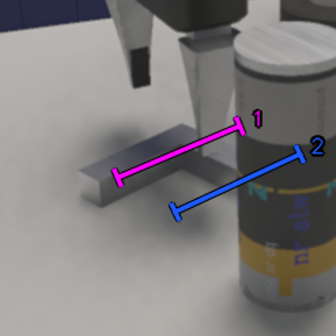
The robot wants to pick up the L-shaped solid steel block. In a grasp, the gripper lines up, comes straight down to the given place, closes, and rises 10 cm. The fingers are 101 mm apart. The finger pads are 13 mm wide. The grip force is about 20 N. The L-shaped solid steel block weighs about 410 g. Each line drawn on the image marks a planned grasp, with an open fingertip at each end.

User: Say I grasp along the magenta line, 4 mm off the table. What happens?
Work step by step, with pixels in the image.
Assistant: Open fingertips: (117, 177) and (239, 125)
Way in: a finger hits the L-shaped solid steel block at (119, 161).
Answer: A finger hits the L-shaped solid steel block on the way in.
